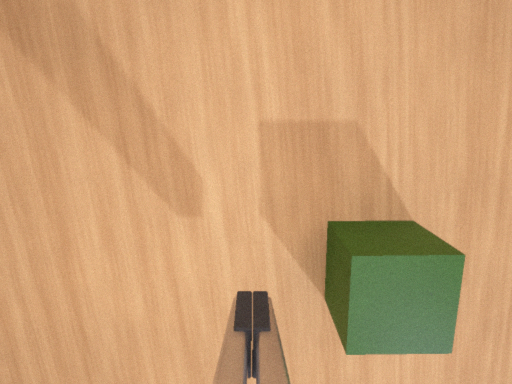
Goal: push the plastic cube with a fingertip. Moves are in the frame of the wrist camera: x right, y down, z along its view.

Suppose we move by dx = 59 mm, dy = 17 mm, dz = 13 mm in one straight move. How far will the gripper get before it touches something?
About 29 mm

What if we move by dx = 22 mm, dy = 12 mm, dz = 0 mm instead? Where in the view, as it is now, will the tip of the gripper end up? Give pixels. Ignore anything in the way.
[312, 344]

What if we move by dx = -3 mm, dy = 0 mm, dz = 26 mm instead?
[245, 291]
